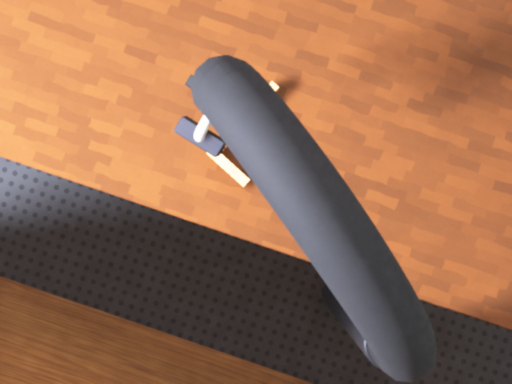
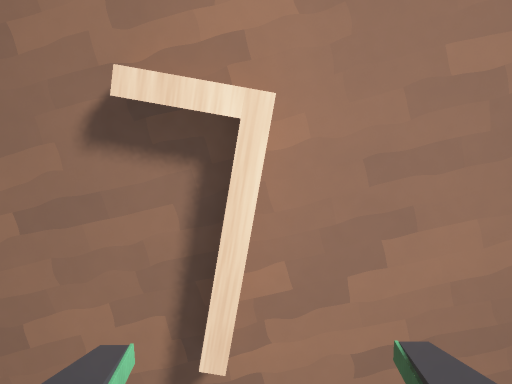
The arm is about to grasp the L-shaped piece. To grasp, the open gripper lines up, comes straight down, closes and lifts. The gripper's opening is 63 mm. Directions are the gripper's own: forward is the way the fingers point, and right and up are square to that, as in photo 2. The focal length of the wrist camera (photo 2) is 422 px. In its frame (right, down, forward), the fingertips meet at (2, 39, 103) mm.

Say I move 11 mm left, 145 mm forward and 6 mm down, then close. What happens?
It's held firmly, and lifts cleanly.
